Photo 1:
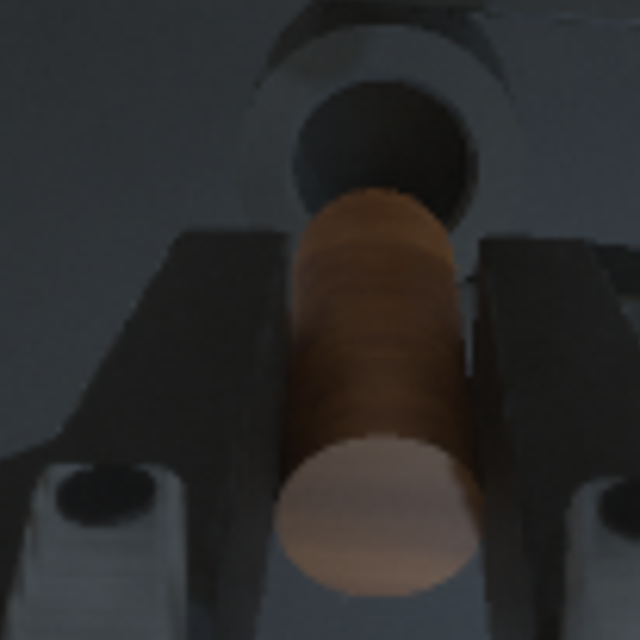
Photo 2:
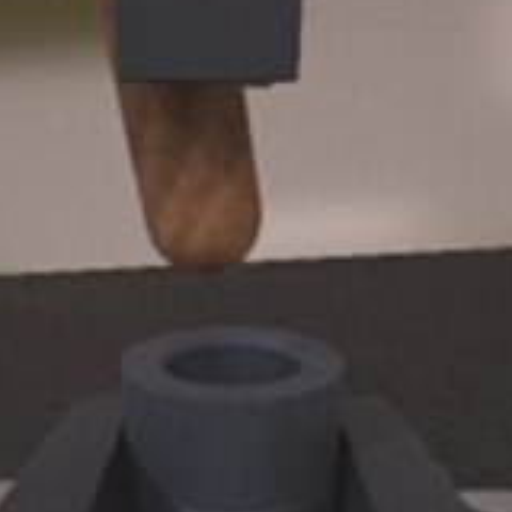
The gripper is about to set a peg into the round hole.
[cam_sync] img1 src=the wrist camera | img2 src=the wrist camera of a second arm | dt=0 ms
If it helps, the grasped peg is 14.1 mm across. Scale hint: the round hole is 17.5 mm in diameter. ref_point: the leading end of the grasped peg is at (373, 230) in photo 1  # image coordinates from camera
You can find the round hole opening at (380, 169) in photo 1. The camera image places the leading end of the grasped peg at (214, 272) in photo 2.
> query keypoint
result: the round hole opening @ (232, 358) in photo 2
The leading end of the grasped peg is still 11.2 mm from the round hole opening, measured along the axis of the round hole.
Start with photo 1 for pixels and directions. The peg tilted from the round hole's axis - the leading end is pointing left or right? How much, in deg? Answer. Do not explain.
2.1° left

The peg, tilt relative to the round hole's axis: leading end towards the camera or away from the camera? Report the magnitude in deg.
9.7° towards

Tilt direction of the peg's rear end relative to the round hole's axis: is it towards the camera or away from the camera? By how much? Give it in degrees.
9.7° away

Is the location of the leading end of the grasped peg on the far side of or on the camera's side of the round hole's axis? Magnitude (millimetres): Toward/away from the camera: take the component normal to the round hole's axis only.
2.3 mm to the far side
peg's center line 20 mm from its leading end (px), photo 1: (376, 358)
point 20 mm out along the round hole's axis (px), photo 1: (377, 241)
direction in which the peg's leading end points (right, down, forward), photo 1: [0.00, -0.51, 0.86]
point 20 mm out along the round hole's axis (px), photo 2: (232, 198)
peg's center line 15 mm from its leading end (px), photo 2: (190, 145)
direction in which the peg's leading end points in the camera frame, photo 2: [0.17, 0.89, 0.43]
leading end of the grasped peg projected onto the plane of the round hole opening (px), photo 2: (214, 358)
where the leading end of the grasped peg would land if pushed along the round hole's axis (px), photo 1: (375, 191)

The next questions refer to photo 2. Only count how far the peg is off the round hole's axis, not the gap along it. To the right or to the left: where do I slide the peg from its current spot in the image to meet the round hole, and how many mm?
To the right, 2.3 mm
